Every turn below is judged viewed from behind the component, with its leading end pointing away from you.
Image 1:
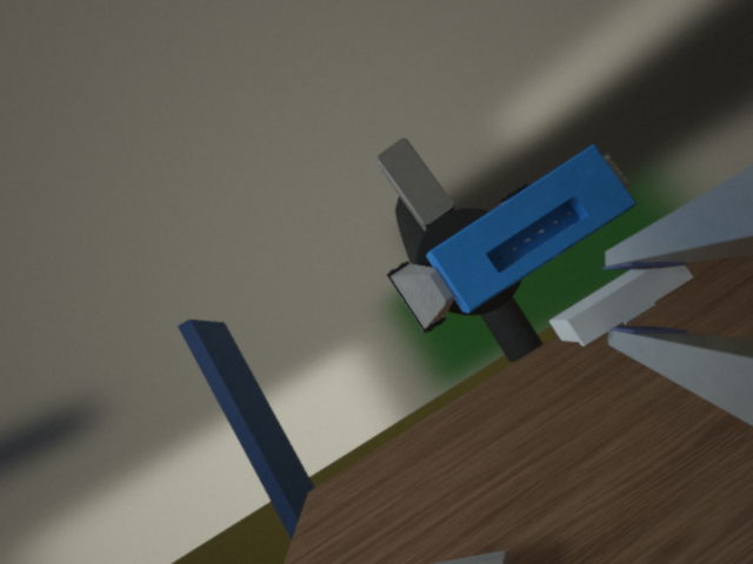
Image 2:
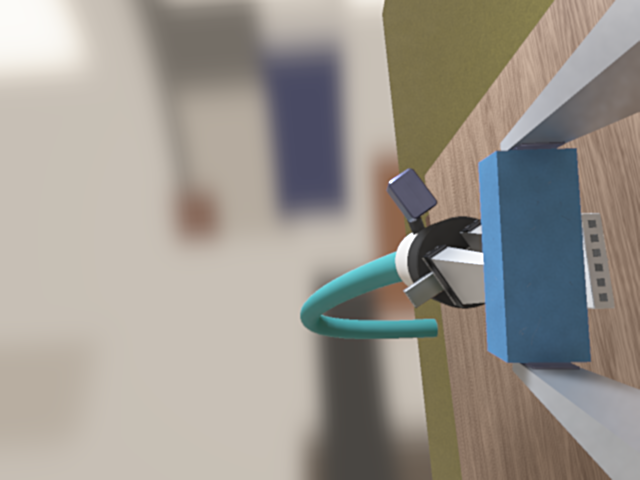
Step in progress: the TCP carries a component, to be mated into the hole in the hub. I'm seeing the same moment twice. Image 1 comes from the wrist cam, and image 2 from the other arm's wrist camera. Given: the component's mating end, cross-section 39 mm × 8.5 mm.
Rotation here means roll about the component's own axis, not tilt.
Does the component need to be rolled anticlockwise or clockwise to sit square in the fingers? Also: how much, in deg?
clockwise, 31°
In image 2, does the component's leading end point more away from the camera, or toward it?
toward
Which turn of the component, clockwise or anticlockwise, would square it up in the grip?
clockwise
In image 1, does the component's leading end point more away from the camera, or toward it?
away
